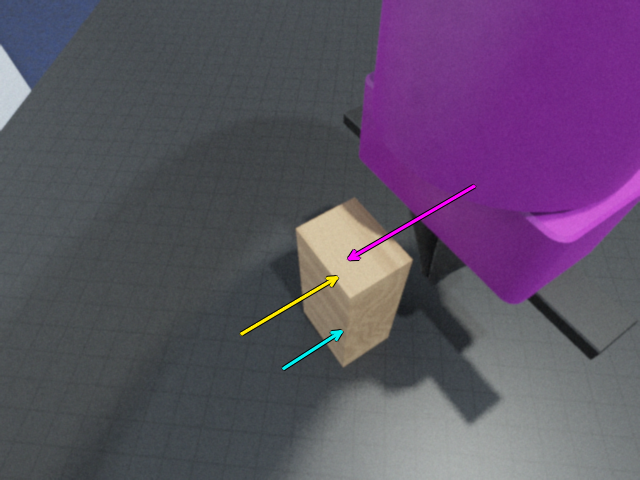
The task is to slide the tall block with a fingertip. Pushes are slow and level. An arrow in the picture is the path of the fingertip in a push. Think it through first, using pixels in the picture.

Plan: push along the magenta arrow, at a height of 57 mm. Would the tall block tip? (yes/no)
Center of mass: (348, 290)
Path: (474, 186) to (349, 258)
The push is 57 mm up, and the edge of the base is 12 mm past the center of mass.
Tipping takes table friction over about 0.2, and most tables have more.
Answer: yes
